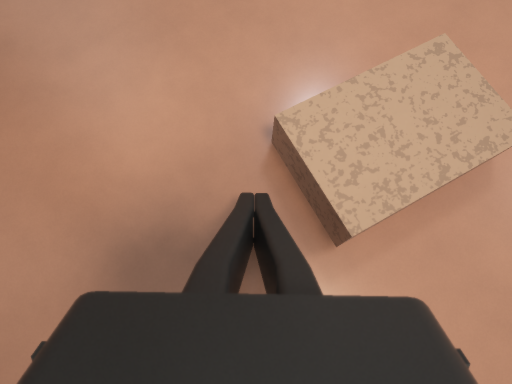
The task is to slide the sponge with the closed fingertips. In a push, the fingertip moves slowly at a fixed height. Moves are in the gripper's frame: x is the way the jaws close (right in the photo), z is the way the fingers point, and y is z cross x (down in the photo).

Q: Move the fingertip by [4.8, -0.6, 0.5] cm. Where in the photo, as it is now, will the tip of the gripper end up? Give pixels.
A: [346, 200]

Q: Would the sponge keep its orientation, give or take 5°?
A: No
